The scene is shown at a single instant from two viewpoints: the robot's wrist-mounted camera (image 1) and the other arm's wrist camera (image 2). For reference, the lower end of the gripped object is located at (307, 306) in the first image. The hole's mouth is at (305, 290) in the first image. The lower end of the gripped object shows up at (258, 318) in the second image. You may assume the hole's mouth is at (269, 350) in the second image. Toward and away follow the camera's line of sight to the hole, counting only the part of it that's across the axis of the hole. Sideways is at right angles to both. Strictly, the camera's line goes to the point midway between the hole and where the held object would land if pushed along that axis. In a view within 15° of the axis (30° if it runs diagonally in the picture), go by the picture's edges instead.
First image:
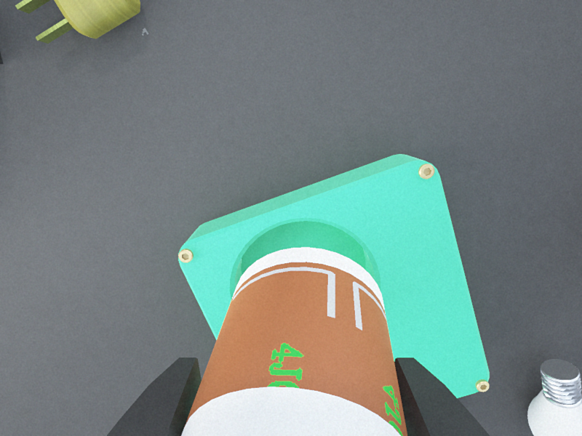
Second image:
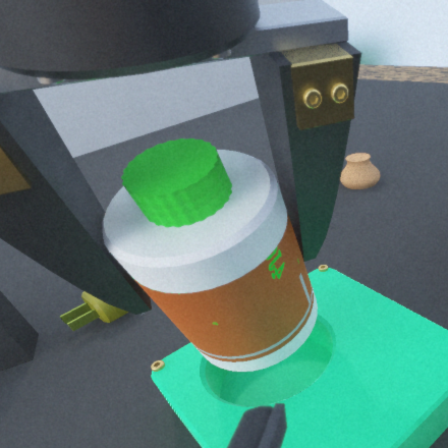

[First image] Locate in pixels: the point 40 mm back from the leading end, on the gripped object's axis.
(299, 399)

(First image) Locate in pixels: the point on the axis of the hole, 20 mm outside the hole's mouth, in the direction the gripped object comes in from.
(307, 314)

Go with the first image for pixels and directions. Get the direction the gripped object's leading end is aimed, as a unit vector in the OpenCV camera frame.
[0.10, -0.48, 0.87]

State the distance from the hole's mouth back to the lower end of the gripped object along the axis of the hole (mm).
19.1 mm

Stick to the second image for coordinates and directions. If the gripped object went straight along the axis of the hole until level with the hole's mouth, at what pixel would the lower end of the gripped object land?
(268, 346)

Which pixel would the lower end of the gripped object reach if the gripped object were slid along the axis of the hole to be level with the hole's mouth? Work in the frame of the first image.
(305, 284)

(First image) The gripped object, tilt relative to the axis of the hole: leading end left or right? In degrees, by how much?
right, 7°

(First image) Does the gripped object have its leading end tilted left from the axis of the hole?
no

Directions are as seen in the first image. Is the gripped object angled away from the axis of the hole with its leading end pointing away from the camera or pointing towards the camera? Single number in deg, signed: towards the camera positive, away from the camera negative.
12

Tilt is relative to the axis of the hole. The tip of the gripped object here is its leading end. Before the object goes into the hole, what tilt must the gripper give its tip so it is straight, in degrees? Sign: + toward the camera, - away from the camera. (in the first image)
-12°

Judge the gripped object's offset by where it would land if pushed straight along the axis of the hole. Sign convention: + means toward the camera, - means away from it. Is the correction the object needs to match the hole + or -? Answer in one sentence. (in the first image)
The correction is -.

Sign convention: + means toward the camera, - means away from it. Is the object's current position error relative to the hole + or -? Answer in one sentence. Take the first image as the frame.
The error is +.
